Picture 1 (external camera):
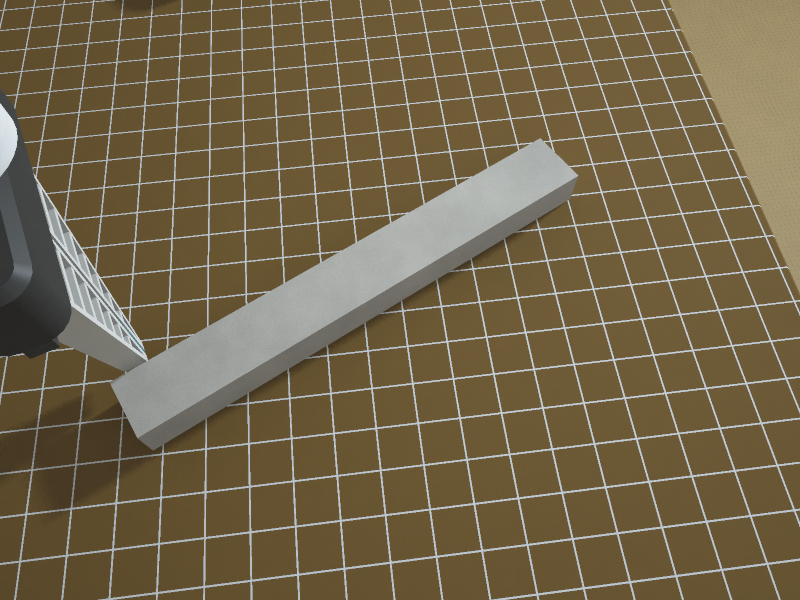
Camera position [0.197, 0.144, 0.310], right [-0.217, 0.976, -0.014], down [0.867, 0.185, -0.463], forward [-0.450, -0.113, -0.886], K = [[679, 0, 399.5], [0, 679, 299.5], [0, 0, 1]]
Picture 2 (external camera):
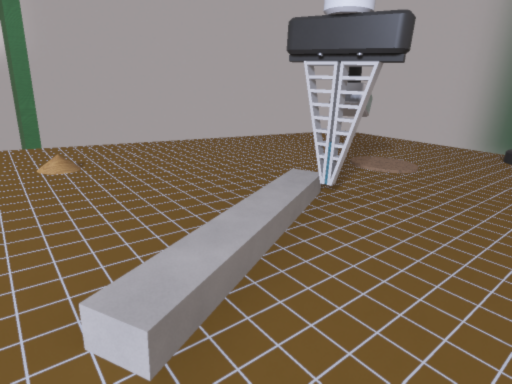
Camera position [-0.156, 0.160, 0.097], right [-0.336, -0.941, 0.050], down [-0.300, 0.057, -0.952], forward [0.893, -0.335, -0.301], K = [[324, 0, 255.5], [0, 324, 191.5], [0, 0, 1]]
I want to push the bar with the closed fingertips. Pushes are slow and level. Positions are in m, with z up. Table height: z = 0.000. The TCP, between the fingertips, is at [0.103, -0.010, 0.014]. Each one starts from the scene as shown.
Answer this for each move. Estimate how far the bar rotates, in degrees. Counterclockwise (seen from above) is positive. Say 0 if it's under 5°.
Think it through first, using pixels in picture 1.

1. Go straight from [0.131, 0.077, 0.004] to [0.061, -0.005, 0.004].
Center of mass: [362, 281]
Path: [295, 459] to [183, 293]
Looking along the push, its line passes 0.076 m left of the center of mass.
Pushing on the left turns it clockwise.
Answer: -29

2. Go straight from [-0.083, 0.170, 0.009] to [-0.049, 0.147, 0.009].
Center of mass: [362, 281]
Path: [557, 128] to [509, 167]
Looking along the push, its line passes 0.001 m left of the center of mass.
That leaves almost no lever to turn it.
Answer: 0

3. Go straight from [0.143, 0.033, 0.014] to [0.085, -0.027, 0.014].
Center of mass: [362, 281]
Path: [191, 458] to [116, 317]
Looking along the push, its line passes 0.111 m left of the center of mass.
Pushing on the left turns it clockwise.
Answer: -25

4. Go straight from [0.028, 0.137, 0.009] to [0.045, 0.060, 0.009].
Center of mass: [362, 281]
Path: [468, 284] to [311, 284]
Looking along the push, its line passes 0.001 m left of the center of mass.
That leaves almost no lever to turn it.
Answer: 0

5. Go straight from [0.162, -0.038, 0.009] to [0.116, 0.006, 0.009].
Center of mass: [362, 281]
Path: [28, 468] to [158, 392]
Looking along the push, its line passes 0.004 m left of the center of mass.
That leaves almost no lever to turn it.
Answer: 0
